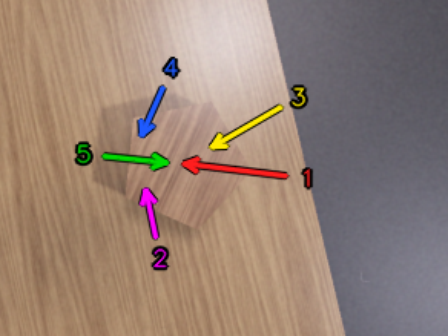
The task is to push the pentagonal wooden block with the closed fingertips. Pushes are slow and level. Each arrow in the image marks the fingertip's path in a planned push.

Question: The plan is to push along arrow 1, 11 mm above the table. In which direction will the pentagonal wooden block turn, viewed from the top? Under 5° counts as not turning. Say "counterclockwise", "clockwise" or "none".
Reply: none
